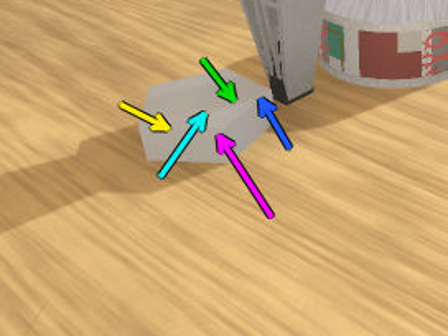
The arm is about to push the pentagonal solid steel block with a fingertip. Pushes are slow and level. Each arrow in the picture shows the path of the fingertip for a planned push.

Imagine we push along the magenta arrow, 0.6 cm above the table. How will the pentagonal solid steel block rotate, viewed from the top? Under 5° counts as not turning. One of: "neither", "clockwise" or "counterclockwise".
neither
